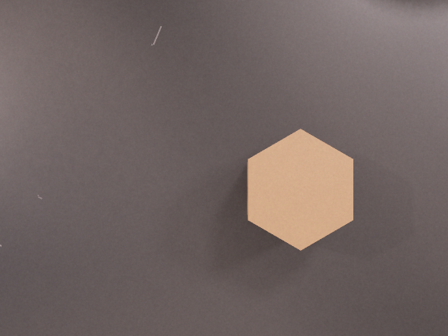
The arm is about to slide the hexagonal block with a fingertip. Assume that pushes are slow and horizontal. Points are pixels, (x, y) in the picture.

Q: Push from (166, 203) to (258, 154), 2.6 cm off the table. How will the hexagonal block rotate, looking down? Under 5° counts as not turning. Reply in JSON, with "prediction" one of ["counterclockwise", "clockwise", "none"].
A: {"prediction": "clockwise"}
